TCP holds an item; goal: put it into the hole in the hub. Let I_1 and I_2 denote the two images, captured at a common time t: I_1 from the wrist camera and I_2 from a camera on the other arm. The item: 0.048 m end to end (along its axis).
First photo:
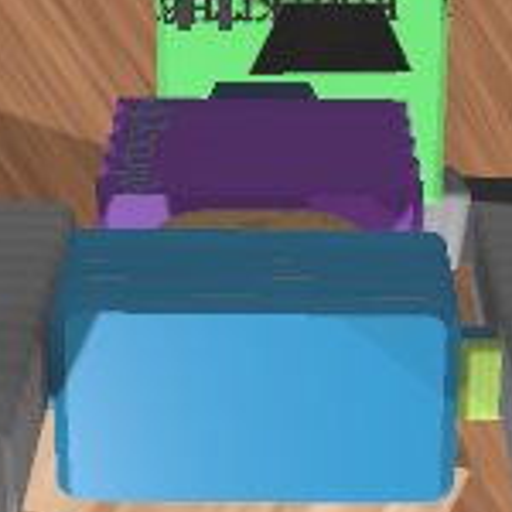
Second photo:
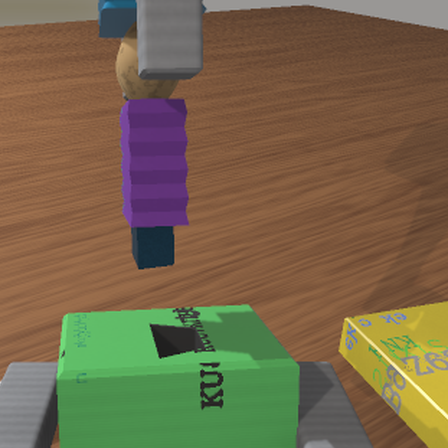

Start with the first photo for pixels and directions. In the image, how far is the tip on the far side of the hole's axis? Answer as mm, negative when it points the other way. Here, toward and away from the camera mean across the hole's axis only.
1
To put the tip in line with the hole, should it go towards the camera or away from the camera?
Towards
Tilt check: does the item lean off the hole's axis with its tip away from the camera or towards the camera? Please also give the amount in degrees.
Away, 1 deg
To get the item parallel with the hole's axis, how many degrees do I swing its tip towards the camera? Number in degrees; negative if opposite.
1
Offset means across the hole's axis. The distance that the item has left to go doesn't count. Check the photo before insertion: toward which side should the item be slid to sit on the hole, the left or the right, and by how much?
The right, 8 mm
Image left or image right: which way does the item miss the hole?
Image left
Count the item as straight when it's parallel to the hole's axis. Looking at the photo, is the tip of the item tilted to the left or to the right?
To the right.
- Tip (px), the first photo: [262, 110]
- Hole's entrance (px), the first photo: [331, 38]
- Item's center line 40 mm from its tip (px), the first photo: [256, 342]
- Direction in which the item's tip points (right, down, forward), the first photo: [0.01, -0.31, 0.95]
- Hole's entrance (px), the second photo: [177, 338]
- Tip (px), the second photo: [153, 261]
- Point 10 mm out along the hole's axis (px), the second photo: [176, 277]
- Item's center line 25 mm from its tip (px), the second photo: [149, 108]
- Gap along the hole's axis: 11 mm
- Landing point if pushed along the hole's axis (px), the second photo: [154, 324]
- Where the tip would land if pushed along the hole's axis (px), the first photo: [257, 67]
